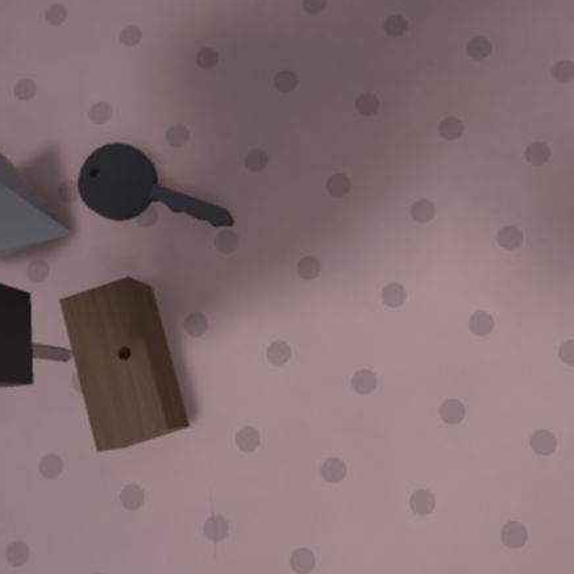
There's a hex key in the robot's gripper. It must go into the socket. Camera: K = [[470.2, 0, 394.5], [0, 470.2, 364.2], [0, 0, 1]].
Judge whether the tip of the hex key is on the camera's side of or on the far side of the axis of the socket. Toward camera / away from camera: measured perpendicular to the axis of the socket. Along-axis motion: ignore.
Far side
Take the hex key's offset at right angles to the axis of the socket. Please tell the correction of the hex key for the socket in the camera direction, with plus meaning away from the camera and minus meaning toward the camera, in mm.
-3.2 mm
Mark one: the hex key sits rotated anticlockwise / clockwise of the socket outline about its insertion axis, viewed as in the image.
clockwise
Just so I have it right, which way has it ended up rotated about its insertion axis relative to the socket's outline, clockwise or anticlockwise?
Clockwise
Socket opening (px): (124, 353)
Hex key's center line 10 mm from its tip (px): (37, 351)
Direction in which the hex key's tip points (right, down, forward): [0.06, 0.08, 0.99]
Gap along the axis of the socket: 20.2 mm
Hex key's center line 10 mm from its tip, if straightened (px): (38, 351)
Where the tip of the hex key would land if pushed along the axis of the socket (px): (113, 361)
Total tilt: 0.3°
